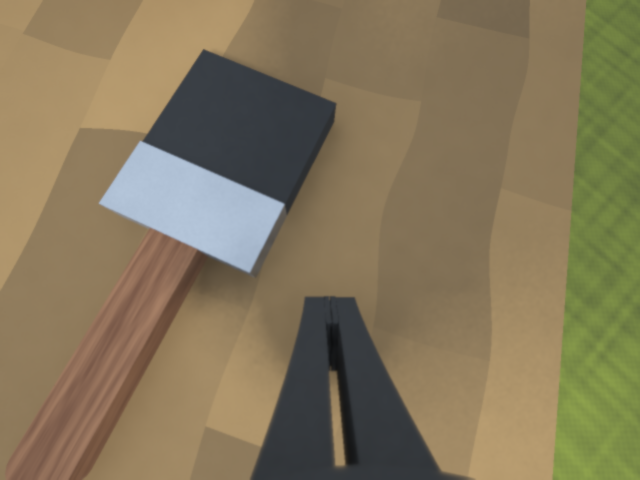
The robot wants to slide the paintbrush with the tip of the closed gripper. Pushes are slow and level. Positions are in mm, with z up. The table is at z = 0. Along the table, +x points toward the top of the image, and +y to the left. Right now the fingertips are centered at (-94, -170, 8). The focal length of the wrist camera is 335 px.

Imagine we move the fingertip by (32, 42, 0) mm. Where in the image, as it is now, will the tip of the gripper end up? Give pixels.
(209, 225)

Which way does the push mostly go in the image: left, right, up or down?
left

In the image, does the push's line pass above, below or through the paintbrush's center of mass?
Through it

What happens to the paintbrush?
It slides along with almost no turn.
